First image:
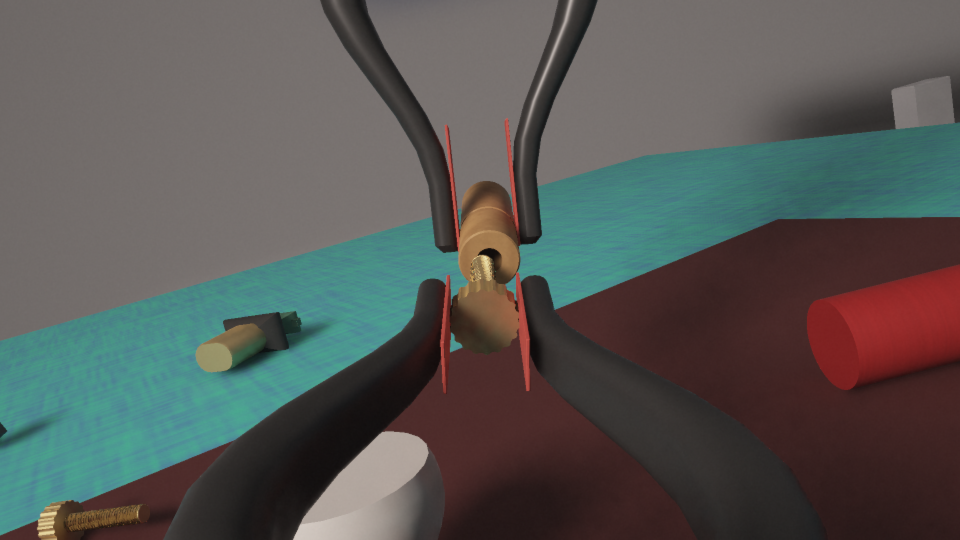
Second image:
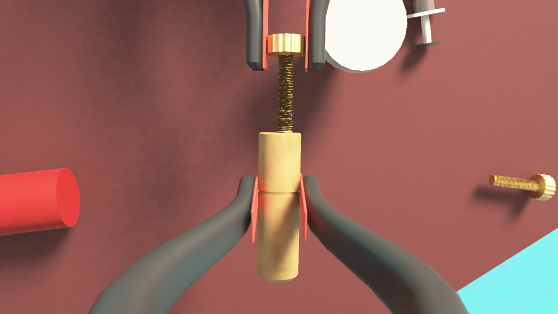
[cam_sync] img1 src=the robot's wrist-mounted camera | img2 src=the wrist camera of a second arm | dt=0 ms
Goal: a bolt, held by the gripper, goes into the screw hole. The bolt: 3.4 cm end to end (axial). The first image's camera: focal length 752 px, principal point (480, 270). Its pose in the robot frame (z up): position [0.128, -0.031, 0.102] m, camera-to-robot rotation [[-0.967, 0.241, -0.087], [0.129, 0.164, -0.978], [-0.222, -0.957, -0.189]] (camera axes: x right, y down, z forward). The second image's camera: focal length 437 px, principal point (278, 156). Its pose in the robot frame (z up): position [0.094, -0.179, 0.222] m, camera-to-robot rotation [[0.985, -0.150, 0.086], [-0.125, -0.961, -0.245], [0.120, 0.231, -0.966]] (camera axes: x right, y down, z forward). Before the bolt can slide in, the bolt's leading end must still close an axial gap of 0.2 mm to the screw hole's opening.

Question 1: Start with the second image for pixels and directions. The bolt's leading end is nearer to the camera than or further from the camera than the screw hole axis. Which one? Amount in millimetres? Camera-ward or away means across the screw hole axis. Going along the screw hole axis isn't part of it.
further, 1 mm
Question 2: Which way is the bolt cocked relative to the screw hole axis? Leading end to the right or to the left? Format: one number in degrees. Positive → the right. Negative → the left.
0.1
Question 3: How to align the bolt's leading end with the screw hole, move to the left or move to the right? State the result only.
left
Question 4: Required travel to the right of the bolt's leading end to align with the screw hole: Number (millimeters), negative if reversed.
-2
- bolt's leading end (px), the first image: (482, 265)
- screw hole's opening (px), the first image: (489, 260)
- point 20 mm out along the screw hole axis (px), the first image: (491, 290)
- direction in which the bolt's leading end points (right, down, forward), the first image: [-0.01, -0.34, 0.94]
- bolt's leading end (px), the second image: (284, 132)
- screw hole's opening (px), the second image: (279, 132)
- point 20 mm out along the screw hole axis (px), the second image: (280, 76)
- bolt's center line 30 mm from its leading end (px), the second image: (286, 47)
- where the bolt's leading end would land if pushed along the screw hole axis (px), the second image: (284, 132)
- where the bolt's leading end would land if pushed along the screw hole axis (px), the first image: (482, 265)
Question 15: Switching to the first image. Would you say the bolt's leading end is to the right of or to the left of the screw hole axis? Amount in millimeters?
left, 2 mm
